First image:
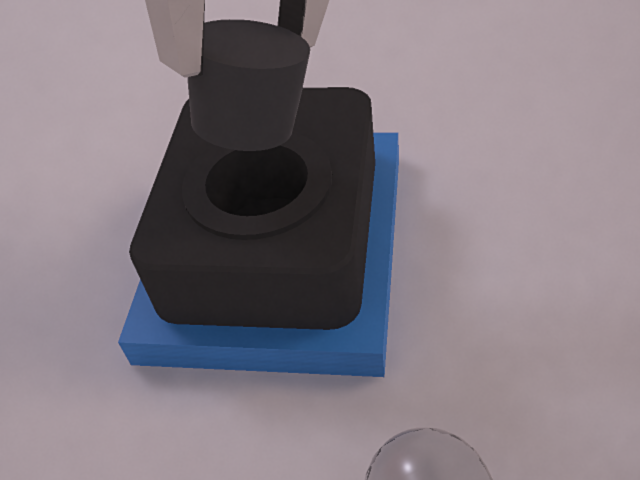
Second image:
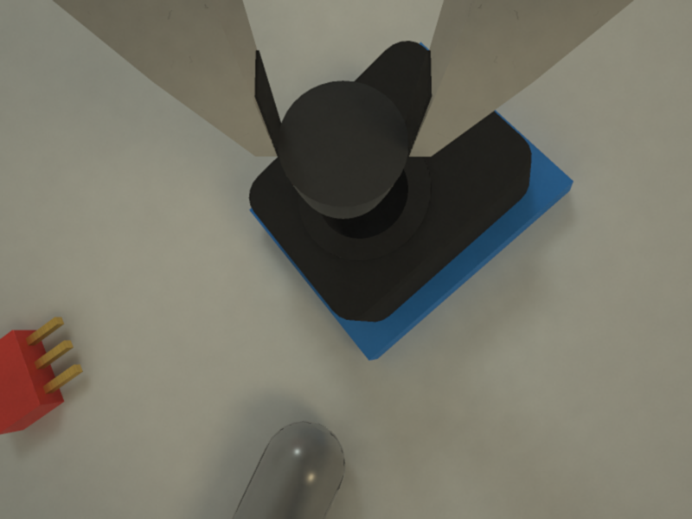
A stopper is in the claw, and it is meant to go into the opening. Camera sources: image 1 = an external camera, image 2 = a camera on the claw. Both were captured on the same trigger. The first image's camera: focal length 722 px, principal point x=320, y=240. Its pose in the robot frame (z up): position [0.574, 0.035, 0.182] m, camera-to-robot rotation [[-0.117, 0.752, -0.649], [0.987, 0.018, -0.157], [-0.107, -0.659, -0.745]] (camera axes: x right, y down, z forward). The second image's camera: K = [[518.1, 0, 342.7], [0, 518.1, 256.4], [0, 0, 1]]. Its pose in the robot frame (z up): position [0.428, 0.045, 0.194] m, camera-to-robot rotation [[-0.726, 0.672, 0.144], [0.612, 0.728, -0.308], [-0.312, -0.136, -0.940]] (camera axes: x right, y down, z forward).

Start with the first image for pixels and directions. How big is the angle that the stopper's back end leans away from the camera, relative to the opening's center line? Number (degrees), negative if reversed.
9
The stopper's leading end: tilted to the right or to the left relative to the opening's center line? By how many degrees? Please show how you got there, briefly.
Leading end at x=242, y=125
20 mm back along its center line: x=247, y=52
If it were straight, that would be at x=226, y=60
The difference has a component of 22.7 px to the right
At about 4.15 px/mm, that's 22.7 / 4.15 = 5.5 mm
Its back end leans asin(5.5 / 20) = 16° that way, so its leading end points to the left
Final answer: 16° left
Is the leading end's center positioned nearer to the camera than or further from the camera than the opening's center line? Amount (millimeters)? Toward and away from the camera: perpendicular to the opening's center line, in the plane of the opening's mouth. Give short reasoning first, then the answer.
The first image: leading end at x=242, y=125, opening at x=256, y=178
The second image: leading end at x=343, y=171, opening at x=361, y=192
Let g be the gap along the axis, d the offset away from the first image's camera, and s the offset to the right in the first image
s ≈ -0.4 mm
In the first image it looks 14.2 mm out along the axis: 0.74 g + 0.67 d = 14.2
In the second image it looks -0.7 mm across the axis (down is positive): -0.97 d - 0.24 s = -0.7
Solving: g = 18.4 mm, d = 0.8 mm
Final answer: 0.8 mm further
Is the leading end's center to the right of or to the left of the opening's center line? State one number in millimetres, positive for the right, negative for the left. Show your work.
Leading end at x=242, y=125, opening at x=256, y=178
Gap along the axis ≈ 18.4 mm
Pushed straight in, it lands at x=254, y=176
Its miss has a component of 1.4 px to the left
Scale that way ≈ 3.6 px/mm
Offset = 1.4 / 3.6 = 0.4 mm
Final answer: -0.4
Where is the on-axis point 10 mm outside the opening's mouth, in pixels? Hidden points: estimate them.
x=249, y=151
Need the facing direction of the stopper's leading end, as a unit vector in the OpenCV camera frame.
[-0.13, 0.80, 0.59]
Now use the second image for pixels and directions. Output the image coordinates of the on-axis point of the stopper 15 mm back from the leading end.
x=343, y=153
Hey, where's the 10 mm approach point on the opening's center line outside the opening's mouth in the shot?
x=352, y=183
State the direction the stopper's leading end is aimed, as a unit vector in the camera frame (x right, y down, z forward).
[0.00, 0.13, 0.99]
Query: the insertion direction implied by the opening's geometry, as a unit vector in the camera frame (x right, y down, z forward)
[0.31, 0.14, 0.94]
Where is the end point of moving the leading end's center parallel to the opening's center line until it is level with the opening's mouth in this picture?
x=361, y=189
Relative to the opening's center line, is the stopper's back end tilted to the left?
no
